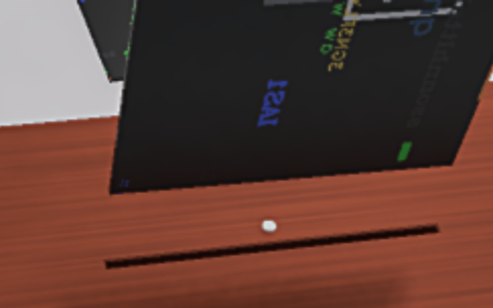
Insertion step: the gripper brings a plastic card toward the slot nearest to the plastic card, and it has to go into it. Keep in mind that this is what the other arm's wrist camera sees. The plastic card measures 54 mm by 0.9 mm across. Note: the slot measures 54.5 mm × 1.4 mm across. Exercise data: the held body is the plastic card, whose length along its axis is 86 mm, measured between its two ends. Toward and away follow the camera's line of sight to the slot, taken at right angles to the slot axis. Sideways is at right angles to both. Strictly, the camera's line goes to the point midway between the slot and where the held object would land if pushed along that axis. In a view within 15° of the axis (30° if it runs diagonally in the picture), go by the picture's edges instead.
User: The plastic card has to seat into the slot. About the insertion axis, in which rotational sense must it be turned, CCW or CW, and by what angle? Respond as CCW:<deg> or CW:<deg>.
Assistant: CCW:2
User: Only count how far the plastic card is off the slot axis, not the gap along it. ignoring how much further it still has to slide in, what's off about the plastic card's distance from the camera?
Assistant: it's too far
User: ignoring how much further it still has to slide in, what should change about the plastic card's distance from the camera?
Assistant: make it closer
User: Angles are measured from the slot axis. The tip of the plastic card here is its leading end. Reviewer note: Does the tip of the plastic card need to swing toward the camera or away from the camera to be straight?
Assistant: The tip needs to swing 6° away from the camera.
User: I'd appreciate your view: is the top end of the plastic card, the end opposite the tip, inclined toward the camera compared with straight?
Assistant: No
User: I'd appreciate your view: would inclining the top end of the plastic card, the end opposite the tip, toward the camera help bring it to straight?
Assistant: Yes
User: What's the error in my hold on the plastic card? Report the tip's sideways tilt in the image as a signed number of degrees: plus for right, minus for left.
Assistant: 4°
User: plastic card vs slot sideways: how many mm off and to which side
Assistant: 3 mm, left
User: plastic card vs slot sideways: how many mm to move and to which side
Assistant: 3 mm, right
